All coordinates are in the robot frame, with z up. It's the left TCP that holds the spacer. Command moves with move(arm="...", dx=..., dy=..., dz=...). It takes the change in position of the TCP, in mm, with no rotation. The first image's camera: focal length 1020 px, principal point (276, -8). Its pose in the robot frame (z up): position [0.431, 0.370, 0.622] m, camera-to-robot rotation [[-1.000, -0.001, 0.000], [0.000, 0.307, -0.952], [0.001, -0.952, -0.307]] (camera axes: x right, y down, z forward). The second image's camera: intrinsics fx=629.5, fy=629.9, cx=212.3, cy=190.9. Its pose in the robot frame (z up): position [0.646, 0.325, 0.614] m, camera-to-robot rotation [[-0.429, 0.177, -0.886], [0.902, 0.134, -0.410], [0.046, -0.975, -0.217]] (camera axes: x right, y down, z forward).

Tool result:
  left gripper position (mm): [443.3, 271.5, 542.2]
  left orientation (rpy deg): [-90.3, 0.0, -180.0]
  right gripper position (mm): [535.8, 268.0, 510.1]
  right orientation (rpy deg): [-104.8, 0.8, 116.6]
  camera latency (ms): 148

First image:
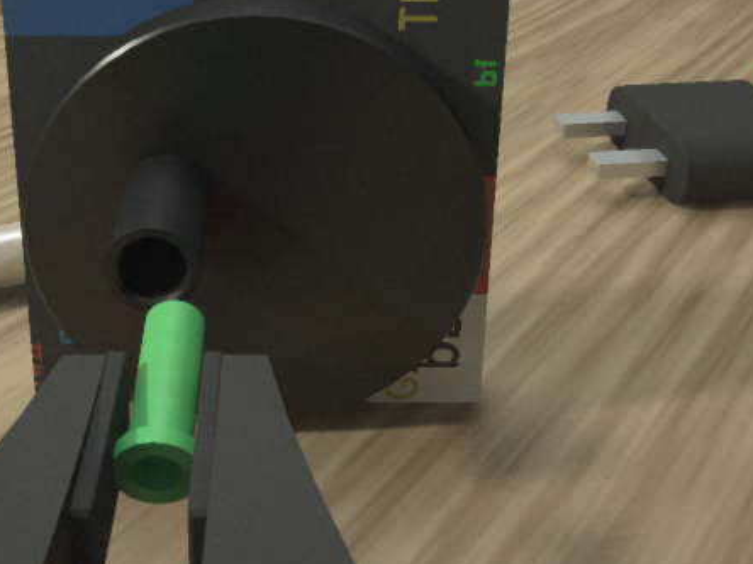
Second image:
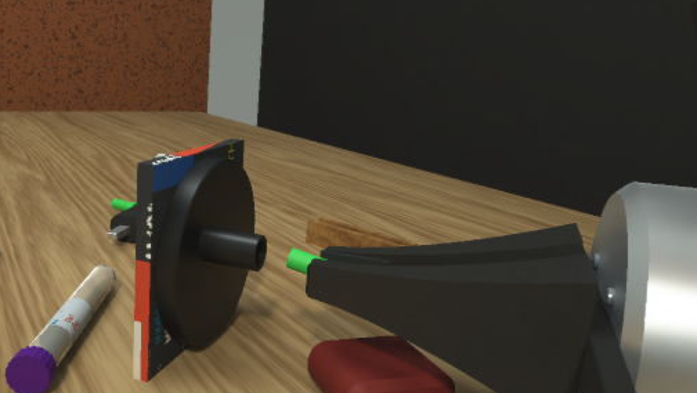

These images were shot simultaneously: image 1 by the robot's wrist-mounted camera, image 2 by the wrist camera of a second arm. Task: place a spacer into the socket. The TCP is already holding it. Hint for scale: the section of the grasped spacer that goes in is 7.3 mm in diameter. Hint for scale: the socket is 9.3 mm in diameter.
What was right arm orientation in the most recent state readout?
[-104.8, 0.8, 116.6]
